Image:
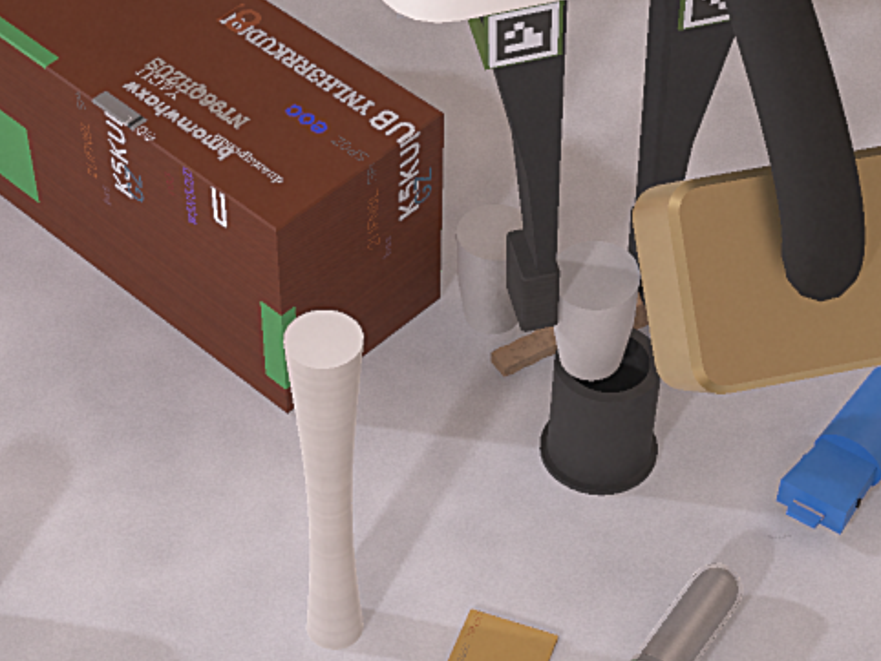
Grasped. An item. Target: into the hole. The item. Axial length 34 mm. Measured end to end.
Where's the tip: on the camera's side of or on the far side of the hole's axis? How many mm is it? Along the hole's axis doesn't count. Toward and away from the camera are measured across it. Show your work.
Tip at (590, 355), hole at (608, 361)
Gap along the axis ≈ 0.9 mm
Pushed straight in, it lands at (590, 357)
Its miss has a component of 2.0 px away from the camera
Scale that way ≈ 2.8 px/mm
Offset = 2.0 / 2.8 = 0.7 mm
Final answer: 0.7 mm to the far side
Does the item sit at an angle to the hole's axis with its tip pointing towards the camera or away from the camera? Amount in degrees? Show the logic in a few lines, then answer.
If it were straight, the item would be seen about 42° from end-on
It's seen about 37° from end-on
Its tail end leans 42 - 37 = 5° towards the camera, so its tip points away from the camera
Final answer: 5 degrees away
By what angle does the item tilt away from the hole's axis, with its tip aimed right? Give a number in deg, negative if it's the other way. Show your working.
Tip at (590, 355)
30 mm back along its center line: (594, 283)
If it were straight, that would be at (598, 276)
The difference has a component of 3.2 px left
At about 3.98 px/mm, that's 3.2 / 3.98 = 0.8 mm
Its tail end leans asin(0.8 / 30) = 2° that way, so its tip points right
Final answer: 2
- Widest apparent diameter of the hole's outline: 83 px
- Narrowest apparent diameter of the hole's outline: 61 px
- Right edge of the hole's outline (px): (649, 365)
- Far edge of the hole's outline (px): (611, 331)
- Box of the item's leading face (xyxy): [559, 331, 621, 380]
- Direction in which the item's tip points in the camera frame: [0.08, 0.55, 0.83]
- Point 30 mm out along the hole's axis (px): (617, 282)
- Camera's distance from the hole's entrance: 57.7 cm
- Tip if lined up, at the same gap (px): (608, 359)
